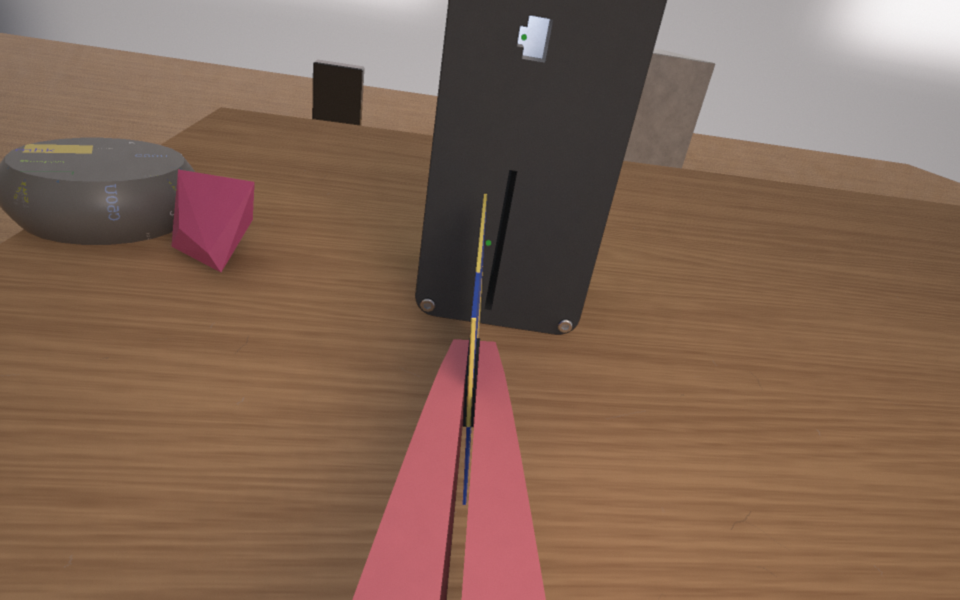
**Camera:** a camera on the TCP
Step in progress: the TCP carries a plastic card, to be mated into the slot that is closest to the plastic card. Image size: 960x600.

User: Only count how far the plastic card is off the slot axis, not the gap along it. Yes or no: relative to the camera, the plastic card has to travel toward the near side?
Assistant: Yes
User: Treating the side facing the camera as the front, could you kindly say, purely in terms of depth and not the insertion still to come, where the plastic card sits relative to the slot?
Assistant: Behind it
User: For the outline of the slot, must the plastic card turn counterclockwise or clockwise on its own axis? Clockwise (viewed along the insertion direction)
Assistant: clockwise
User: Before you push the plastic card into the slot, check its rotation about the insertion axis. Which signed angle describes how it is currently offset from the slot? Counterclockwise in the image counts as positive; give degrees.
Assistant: +6°
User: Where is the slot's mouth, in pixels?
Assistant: (499, 244)
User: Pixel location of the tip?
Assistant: (481, 266)
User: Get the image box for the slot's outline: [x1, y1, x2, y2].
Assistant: [484, 169, 517, 310]
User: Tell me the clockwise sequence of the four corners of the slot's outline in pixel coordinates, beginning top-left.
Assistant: (509, 169), (517, 171), (491, 310), (484, 309)
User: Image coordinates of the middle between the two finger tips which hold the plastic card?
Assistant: (473, 355)
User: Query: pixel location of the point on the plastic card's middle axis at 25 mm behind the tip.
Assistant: (478, 297)
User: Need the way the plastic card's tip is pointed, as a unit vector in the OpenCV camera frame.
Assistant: [0.04, -0.46, 0.88]
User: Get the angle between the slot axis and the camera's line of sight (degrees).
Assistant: 22°
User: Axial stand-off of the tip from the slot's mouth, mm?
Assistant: 8 mm
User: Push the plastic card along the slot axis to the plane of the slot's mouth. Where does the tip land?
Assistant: (482, 257)
